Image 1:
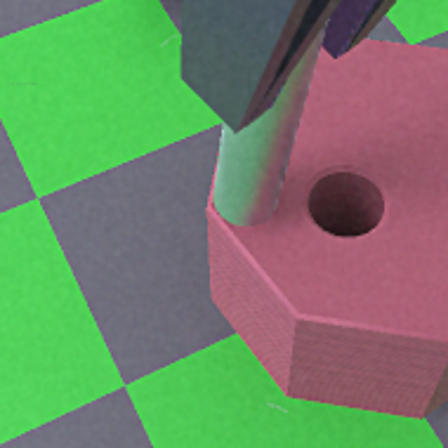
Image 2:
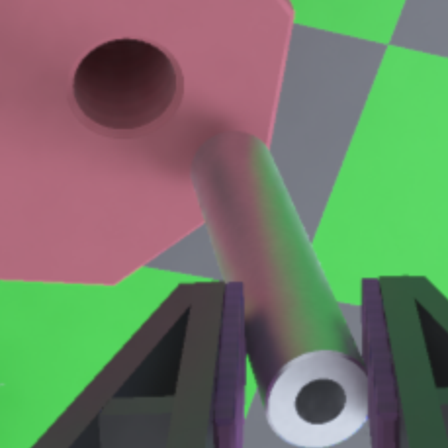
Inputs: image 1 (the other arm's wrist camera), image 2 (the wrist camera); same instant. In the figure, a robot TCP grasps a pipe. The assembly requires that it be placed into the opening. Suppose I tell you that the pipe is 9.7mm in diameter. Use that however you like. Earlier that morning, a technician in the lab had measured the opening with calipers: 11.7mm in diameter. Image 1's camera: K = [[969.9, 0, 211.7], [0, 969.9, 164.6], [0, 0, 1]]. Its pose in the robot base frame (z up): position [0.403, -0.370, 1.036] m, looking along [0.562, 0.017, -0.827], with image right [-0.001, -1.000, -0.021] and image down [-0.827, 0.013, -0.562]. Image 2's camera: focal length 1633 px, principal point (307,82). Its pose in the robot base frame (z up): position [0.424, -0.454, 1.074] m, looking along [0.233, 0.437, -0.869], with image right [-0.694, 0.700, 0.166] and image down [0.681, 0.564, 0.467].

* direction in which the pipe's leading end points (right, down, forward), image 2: [-0.19, -0.34, 0.92]
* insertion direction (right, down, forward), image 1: [0.02, 0.56, 0.83]
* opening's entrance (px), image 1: (346,201)
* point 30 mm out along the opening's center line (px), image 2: (146,233)
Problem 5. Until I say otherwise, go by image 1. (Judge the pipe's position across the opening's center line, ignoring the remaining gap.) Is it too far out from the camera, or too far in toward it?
Too far in toward the camera, 2.9 mm.
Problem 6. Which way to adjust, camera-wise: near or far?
Far.
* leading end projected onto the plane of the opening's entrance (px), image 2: (228,156)
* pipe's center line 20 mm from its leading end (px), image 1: (259,131)
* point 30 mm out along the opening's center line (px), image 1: (368,75)
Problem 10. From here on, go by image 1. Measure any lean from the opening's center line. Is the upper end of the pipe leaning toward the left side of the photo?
No
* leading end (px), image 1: (245,196)
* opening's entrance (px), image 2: (125,87)
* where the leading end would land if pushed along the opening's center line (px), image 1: (245,207)
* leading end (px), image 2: (232,169)
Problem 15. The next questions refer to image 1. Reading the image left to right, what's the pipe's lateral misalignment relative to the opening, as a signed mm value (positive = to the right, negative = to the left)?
-15.1 mm
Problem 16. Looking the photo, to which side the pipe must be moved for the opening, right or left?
Right
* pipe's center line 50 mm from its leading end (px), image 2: (316,391)
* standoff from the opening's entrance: 2.9 mm
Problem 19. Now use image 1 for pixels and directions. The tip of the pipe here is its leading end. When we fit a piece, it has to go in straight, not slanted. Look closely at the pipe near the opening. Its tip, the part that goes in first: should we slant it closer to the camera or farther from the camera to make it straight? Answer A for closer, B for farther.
A
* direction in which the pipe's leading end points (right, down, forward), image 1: [-0.06, 0.46, 0.89]
